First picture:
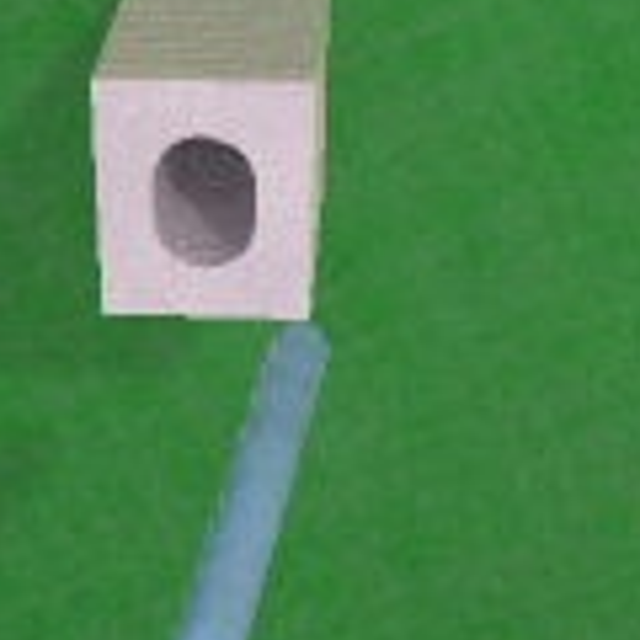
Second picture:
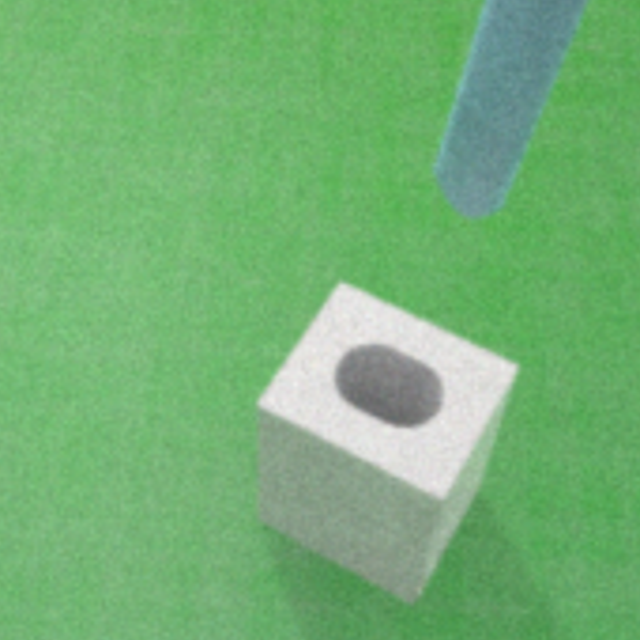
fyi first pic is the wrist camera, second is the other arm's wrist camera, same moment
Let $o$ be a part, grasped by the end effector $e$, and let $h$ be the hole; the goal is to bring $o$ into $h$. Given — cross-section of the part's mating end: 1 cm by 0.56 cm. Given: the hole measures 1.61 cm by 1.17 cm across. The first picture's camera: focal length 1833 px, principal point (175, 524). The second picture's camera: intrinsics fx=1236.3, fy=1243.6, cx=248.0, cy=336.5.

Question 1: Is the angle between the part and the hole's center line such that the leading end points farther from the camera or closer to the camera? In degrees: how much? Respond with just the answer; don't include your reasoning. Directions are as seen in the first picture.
Closer, 8 deg
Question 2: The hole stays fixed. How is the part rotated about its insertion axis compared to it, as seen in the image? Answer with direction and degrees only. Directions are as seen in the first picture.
clockwise 19 degrees
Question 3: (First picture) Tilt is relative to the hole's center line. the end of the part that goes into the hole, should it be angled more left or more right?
left
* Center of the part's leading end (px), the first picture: (299, 343)
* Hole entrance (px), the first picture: (203, 203)
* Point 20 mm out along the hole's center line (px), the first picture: (185, 286)
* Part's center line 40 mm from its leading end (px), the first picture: (215, 619)
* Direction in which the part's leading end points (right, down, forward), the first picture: [0.23, -0.65, 0.72]
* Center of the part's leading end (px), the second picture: (463, 199)
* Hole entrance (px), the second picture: (389, 384)
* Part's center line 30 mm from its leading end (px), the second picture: (516, 52)
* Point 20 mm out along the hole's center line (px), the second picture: (402, 302)
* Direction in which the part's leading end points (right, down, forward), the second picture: [-0.03, 0.41, 0.91]
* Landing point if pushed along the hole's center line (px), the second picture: (436, 326)
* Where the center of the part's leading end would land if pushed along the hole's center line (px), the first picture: (312, 218)
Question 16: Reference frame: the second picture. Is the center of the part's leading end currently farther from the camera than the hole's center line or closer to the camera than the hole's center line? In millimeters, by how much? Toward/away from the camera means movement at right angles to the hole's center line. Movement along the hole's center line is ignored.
Farther, 11.2 mm
